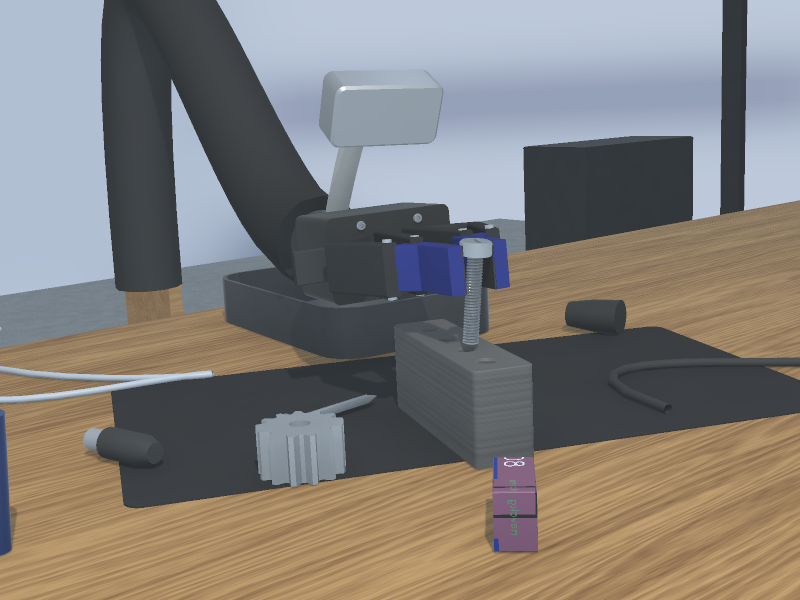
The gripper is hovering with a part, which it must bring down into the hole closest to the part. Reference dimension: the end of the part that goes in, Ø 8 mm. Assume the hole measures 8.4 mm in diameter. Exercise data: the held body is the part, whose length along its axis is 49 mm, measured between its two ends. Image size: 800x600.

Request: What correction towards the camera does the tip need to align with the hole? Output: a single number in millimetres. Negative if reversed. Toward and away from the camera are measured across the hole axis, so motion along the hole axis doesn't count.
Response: 2.8
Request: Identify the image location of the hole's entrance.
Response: (466, 349)
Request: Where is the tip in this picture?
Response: (470, 342)
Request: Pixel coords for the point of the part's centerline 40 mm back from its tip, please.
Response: (475, 260)
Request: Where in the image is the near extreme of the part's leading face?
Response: (470, 344)
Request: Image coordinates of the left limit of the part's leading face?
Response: (462, 342)
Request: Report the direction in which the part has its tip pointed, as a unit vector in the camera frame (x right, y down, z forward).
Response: [-0.04, 0.97, 0.25]
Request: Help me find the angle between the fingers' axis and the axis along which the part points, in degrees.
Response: 98°
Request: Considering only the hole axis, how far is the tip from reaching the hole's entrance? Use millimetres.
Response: 2.5 mm
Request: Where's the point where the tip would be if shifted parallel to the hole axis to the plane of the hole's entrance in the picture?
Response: (470, 347)
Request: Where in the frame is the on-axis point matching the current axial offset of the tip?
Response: (465, 344)
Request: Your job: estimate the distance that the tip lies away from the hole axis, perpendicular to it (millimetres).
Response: 3.6 mm
